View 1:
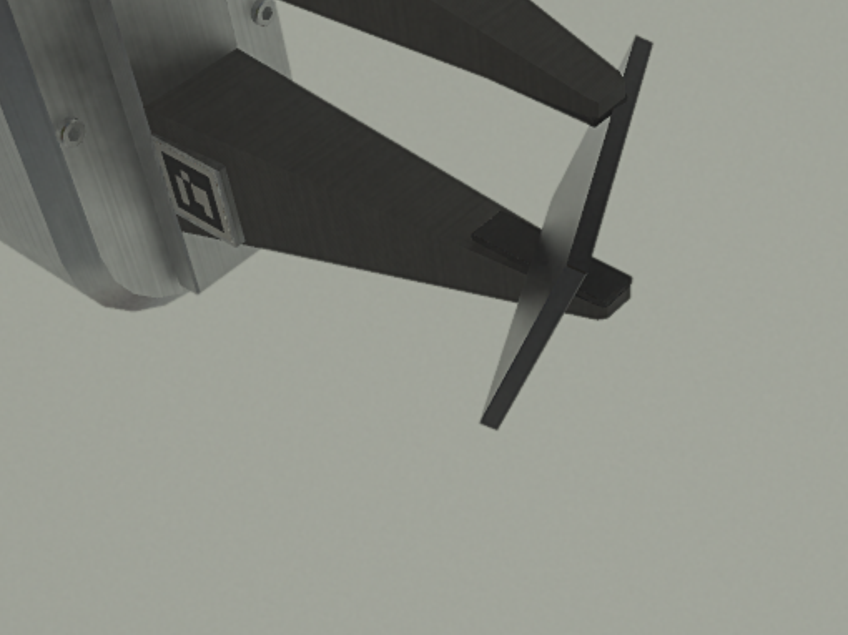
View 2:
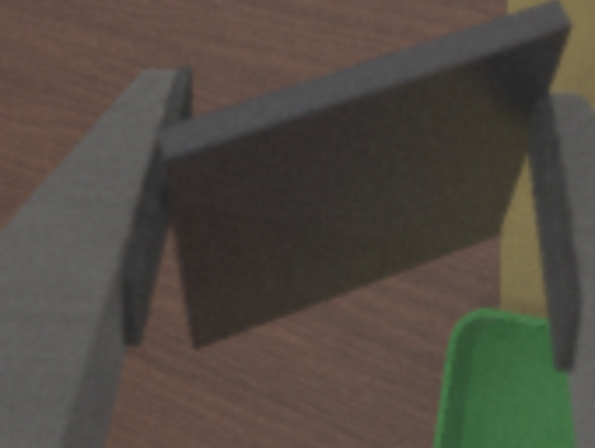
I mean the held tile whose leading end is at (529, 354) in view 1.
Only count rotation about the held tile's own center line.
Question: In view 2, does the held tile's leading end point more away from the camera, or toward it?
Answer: away
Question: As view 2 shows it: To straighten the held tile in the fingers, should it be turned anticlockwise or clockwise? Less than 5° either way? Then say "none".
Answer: clockwise
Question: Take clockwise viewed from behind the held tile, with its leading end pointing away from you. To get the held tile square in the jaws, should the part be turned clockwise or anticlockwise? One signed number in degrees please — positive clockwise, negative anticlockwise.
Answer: +24.1
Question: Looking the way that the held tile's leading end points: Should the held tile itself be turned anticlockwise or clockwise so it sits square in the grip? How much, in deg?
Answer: 24.1° clockwise
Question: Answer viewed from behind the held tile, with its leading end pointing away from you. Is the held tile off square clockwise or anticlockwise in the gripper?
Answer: anticlockwise
